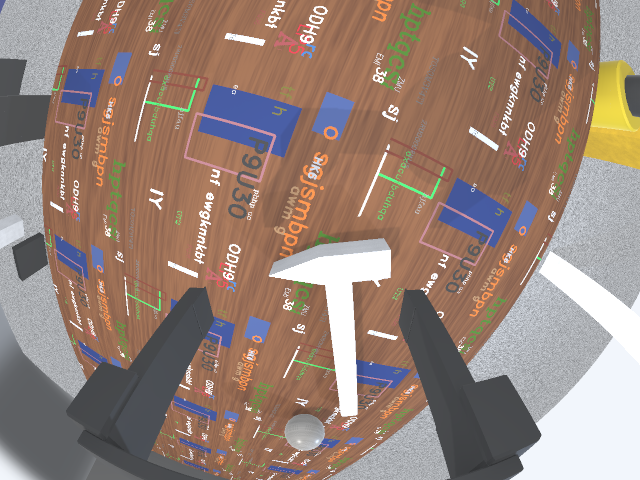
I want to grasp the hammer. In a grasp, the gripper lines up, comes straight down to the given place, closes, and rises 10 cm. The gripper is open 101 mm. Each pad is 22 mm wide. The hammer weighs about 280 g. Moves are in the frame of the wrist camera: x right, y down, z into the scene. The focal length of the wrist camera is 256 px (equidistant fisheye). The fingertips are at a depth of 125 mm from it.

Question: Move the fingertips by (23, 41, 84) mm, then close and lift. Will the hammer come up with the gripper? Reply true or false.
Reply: true

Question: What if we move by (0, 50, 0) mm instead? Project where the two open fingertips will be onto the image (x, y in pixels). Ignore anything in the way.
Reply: (219, 383) and (394, 387)

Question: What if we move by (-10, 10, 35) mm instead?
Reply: (219, 305) and (370, 308)

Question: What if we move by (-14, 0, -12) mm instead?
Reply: (178, 307) and (381, 313)

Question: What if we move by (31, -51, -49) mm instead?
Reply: (232, 188) and (514, 195)

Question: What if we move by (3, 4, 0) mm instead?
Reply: (215, 311) and (406, 312)

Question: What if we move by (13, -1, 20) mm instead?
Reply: (243, 295) and (411, 295)

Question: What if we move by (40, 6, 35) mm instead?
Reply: (290, 302) and (439, 298)

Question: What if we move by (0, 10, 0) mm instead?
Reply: (211, 320) and (400, 323)
